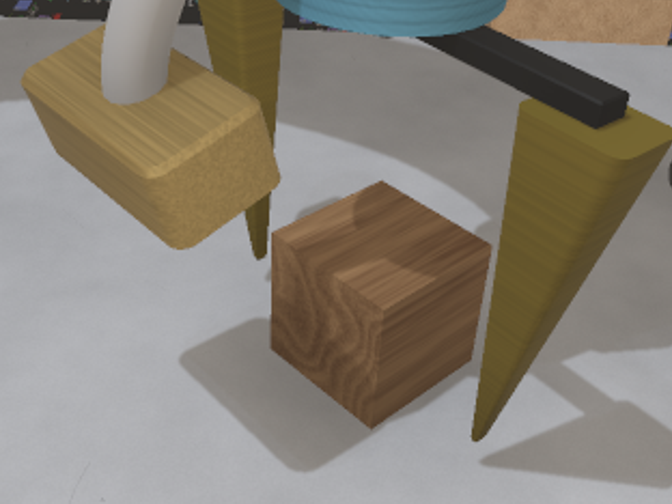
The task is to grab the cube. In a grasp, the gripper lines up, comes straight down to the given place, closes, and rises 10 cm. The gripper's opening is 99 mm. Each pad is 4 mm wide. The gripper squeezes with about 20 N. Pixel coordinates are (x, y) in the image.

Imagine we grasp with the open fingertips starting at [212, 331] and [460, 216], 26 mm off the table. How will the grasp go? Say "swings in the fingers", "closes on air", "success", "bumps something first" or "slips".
success
